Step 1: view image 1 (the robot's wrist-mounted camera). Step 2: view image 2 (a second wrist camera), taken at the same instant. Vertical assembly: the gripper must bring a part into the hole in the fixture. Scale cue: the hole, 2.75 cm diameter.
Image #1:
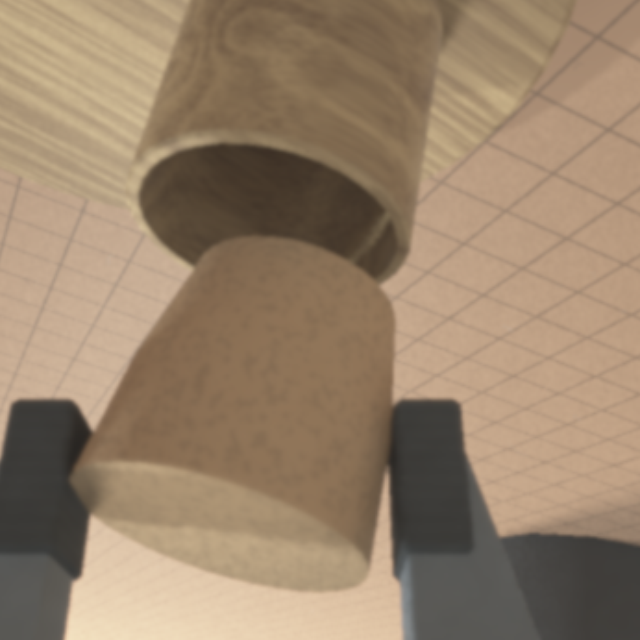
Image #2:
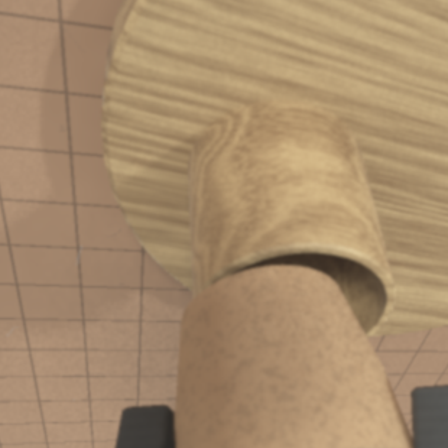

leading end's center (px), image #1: (294, 302)
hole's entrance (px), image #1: (266, 229)
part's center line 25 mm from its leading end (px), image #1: (222, 517)
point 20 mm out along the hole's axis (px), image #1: (223, 403)
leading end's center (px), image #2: (263, 315)
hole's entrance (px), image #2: (297, 312)
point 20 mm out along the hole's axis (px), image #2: (314, 433)
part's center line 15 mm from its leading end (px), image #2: (286, 413)
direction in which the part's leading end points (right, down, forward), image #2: [-0.26, -0.82, 0.50]
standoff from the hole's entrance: 4.3 mm
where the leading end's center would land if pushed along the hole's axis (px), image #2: (260, 291)
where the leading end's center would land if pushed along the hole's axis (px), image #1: (302, 269)
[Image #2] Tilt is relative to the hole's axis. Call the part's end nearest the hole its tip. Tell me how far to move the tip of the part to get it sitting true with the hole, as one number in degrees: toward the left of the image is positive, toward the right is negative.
-6°
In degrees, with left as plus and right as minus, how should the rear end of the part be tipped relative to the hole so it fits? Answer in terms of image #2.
+6°
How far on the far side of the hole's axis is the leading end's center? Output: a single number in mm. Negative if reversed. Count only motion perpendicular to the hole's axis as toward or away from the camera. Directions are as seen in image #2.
-6.3
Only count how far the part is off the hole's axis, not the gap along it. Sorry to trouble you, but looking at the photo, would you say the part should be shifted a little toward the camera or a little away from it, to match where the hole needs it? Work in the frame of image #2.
away
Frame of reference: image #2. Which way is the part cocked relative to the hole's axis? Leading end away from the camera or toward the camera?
toward
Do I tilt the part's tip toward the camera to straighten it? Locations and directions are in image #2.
No.
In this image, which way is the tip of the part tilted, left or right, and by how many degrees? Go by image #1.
Right, 5 degrees
